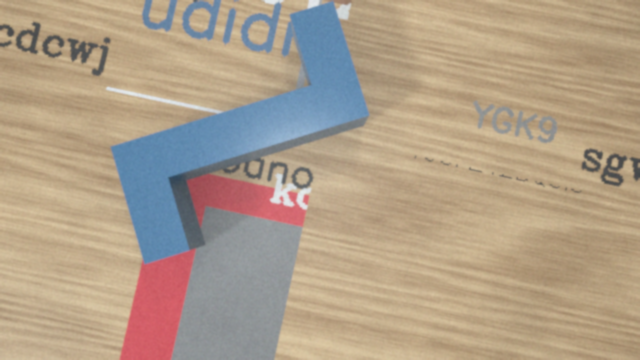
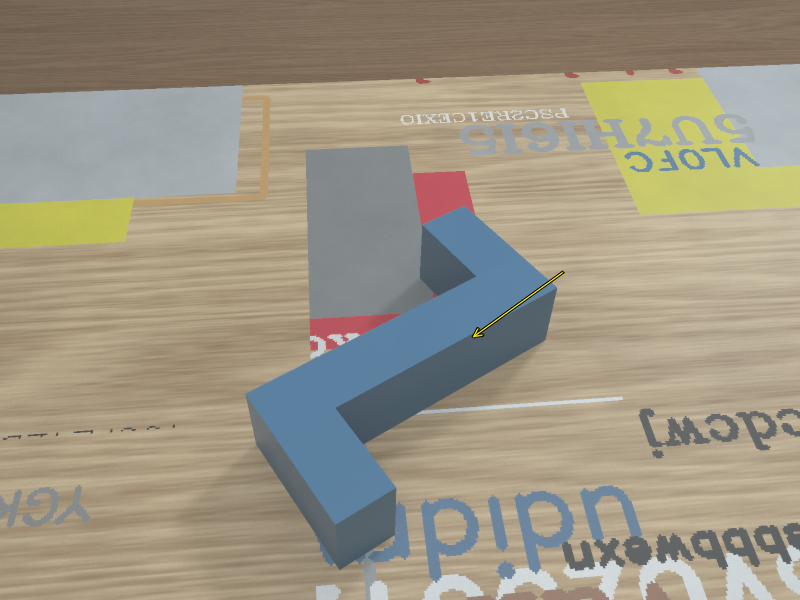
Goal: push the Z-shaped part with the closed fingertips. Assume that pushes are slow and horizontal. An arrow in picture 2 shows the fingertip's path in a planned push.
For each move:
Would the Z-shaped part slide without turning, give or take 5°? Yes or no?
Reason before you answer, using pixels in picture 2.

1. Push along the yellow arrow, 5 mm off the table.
Center of mass: [410, 364]
Path: [562, 272] to [473, 336]
The line of the push goes through the center of mass.
That leaves almost no lever to turn it.
Answer: Yes
